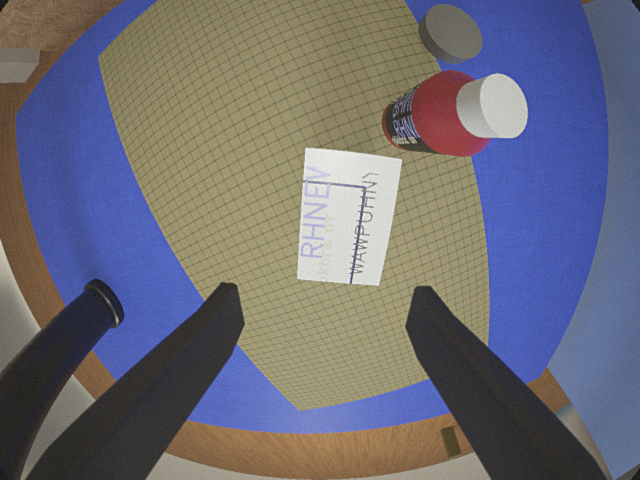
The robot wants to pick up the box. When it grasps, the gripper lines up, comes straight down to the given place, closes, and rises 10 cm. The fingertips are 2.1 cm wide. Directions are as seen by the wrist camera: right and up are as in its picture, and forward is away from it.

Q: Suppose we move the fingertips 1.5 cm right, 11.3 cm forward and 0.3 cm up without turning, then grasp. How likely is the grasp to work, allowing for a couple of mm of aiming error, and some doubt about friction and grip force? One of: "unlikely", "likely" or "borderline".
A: unlikely

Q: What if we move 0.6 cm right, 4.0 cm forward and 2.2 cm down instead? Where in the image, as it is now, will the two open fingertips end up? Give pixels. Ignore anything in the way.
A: (275, 325) and (391, 326)

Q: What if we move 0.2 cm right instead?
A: (247, 306) and (414, 309)

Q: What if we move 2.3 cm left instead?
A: (190, 301) and (350, 311)

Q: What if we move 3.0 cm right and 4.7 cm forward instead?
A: (320, 285) and (428, 284)
